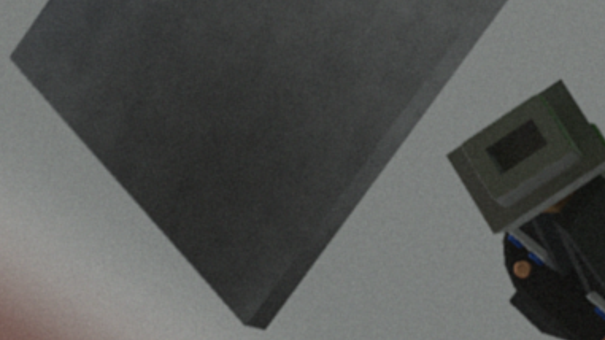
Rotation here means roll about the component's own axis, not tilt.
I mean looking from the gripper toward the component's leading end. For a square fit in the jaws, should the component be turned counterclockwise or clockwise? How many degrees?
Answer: clockwise, 18°
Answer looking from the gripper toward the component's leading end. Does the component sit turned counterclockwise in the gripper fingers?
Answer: yes
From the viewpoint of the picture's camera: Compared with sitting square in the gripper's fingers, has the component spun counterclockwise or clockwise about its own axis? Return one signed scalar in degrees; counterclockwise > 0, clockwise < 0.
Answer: -18
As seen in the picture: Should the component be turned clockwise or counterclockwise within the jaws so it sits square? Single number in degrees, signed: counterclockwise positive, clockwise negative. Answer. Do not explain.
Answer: 18
